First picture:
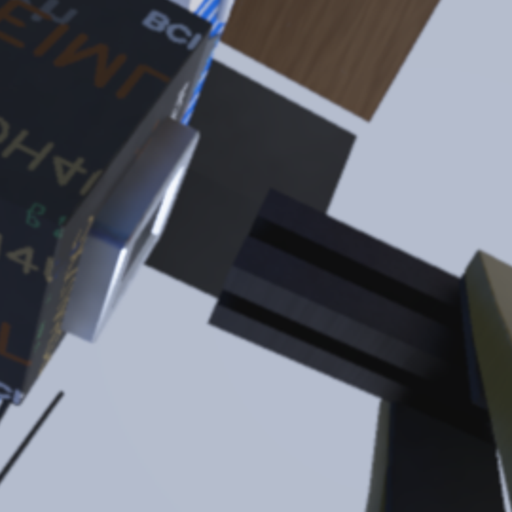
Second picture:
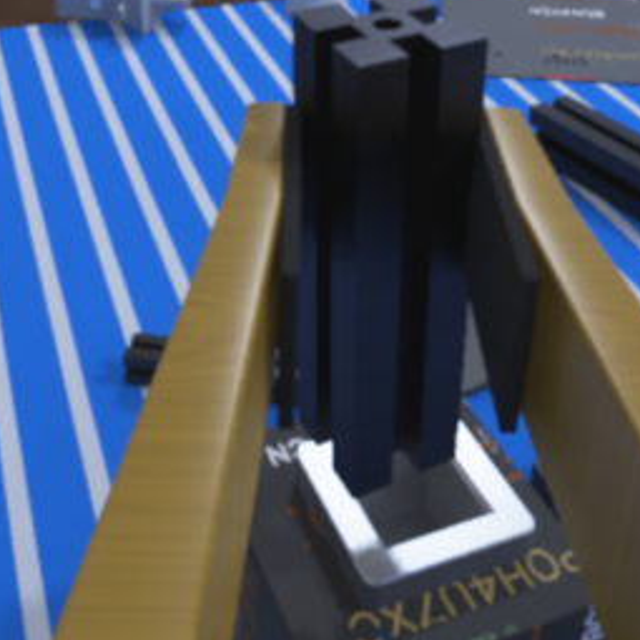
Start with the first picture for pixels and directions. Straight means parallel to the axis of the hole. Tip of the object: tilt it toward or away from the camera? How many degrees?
Toward, 1.8°

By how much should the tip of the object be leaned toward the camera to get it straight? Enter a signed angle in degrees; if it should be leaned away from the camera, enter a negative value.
1.8°

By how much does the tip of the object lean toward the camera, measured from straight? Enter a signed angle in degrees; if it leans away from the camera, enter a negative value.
-1.8°

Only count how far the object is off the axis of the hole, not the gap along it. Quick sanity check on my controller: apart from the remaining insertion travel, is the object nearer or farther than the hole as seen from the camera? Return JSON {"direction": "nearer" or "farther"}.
{"direction": "nearer"}

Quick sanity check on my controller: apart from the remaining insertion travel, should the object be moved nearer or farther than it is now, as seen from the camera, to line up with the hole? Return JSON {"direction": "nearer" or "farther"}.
{"direction": "farther"}

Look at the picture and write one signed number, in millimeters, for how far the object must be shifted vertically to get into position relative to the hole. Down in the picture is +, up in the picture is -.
+4.4 mm

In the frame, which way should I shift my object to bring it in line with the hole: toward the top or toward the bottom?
bottom

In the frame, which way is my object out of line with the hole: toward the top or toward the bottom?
top
